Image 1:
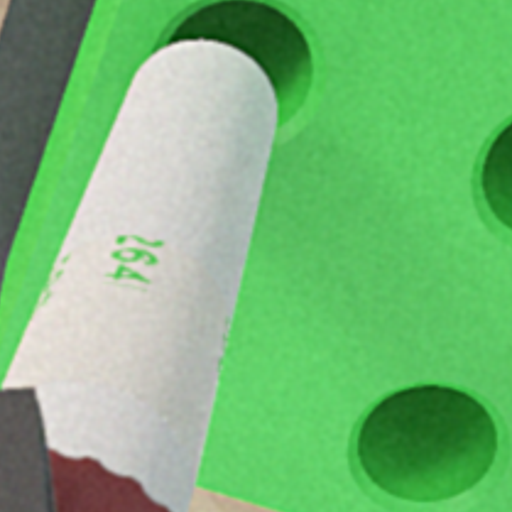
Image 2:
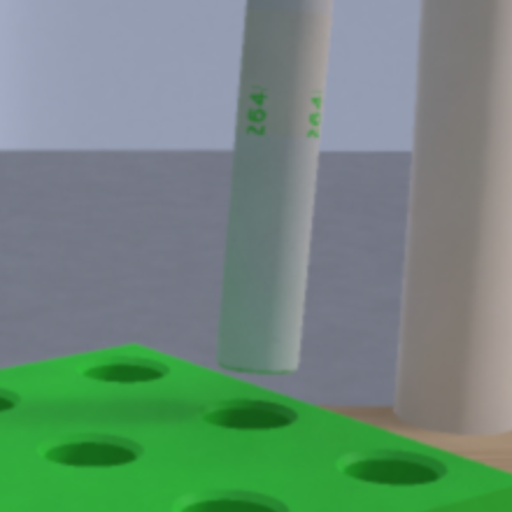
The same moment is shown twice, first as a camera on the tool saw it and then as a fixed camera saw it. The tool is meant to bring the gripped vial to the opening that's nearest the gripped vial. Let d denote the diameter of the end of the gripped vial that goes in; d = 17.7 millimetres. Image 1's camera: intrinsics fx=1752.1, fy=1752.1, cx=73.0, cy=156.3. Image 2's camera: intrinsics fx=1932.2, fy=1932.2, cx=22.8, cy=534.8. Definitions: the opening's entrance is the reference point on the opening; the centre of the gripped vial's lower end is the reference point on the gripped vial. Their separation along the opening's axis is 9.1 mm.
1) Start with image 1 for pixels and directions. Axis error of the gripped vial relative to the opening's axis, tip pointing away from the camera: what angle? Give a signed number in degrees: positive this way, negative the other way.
-1
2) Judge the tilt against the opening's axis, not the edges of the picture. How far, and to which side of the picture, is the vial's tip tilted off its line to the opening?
8° to the right
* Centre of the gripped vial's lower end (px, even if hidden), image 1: (203, 107)
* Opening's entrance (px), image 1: (237, 75)
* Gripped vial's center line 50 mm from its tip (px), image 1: (133, 322)
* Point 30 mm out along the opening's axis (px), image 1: (244, 176)
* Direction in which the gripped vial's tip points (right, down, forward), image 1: [0.20, -0.43, 0.88]
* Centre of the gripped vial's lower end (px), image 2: (256, 368)
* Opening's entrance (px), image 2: (246, 414)
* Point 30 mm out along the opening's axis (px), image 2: (253, 277)
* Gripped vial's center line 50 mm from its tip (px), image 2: (277, 131)
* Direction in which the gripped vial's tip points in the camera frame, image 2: [-0.06, 0.97, 0.23]
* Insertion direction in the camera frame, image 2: [-0.01, 0.93, 0.36]
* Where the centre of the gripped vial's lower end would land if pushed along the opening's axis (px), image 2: (254, 409)
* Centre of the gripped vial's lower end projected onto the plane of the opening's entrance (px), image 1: (202, 79)
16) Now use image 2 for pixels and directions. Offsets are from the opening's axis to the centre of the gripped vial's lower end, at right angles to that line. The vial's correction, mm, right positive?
-1.5 mm
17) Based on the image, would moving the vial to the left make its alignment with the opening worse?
No
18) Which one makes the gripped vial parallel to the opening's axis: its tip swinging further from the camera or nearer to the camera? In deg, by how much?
Further, 8°
